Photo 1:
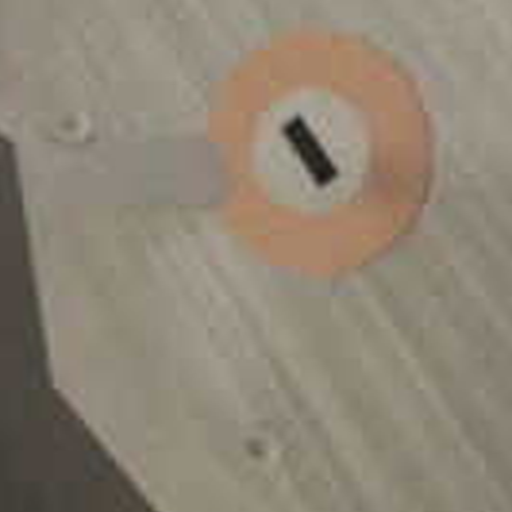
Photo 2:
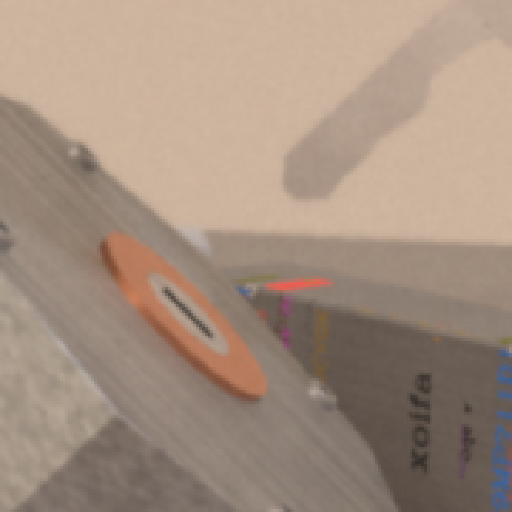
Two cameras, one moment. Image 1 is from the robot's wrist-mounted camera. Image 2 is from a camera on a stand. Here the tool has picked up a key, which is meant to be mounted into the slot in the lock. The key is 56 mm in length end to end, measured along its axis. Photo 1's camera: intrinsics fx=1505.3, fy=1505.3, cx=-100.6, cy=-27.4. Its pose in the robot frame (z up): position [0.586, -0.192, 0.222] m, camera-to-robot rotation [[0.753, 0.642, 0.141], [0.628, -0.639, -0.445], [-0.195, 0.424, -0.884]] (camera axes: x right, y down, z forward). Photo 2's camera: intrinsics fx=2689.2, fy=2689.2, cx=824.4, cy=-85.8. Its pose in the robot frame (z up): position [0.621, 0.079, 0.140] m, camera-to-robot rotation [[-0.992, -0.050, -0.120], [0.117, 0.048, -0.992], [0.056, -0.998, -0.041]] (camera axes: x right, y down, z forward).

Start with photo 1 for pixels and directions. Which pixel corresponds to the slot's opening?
(309, 150)
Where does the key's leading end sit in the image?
(222, 168)
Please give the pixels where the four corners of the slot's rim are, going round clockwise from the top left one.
(279, 128), (299, 112), (340, 173), (320, 189)
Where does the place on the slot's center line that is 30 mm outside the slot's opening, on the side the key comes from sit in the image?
(166, 135)
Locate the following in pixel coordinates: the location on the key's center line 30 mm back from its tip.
(28, 171)
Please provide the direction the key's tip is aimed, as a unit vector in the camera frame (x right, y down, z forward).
[0.72, 0.08, 0.69]
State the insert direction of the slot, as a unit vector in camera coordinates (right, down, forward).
[0.66, 0.14, 0.74]
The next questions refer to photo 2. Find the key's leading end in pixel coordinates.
(289, 194)
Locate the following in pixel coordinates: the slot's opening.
(187, 313)
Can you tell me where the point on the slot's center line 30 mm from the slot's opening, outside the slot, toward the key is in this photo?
(369, 141)
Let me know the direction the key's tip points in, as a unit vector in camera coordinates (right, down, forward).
[-0.71, 0.68, -0.14]
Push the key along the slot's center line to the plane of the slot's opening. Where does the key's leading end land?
(178, 299)
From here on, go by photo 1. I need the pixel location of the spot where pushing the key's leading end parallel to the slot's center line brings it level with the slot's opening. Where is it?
(306, 175)
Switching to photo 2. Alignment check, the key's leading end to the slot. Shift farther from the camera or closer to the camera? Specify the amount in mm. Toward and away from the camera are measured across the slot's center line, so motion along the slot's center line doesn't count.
Closer, 1.8 mm
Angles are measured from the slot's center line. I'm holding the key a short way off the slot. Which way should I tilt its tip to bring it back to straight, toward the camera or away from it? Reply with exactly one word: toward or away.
away
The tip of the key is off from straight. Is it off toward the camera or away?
toward
